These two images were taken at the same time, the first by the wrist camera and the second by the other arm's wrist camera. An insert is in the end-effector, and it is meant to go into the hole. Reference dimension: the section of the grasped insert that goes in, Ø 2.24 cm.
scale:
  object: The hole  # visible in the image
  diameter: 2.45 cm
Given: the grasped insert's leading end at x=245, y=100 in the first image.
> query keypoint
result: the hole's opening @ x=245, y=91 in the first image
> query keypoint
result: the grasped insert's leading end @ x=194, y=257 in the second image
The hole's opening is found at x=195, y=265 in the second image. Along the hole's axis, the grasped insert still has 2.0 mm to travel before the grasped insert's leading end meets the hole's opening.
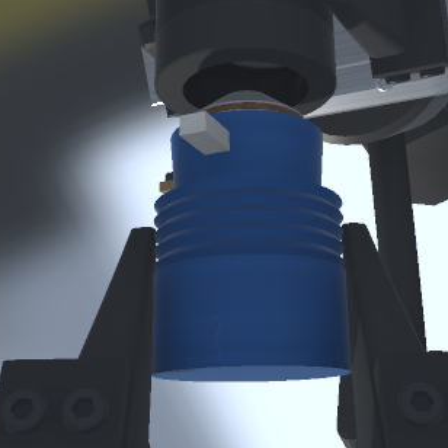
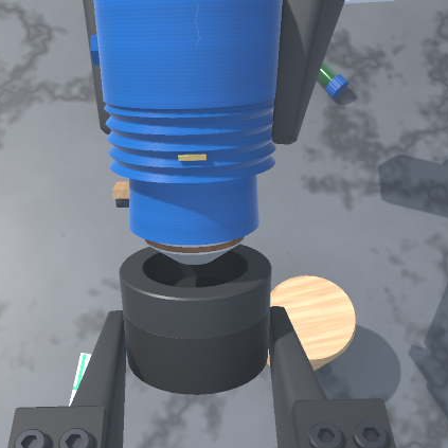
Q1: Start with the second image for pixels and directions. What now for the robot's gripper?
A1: It's lined up and straight, so push it straight in.
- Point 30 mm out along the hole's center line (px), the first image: x=248, y=241
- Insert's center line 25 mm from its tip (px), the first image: x=248, y=225
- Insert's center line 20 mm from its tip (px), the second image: x=192, y=169
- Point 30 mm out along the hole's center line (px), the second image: x=191, y=130
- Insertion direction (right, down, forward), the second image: [0.03, 0.88, 0.48]
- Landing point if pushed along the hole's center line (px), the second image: x=195, y=265
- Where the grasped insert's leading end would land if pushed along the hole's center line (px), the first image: x=245, y=91
